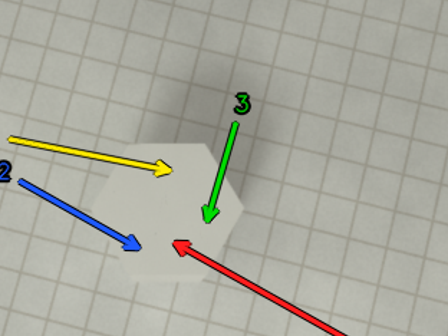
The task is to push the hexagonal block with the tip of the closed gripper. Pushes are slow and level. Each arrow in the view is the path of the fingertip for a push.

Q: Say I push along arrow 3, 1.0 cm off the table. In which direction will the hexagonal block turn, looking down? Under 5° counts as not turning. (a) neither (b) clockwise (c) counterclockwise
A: b
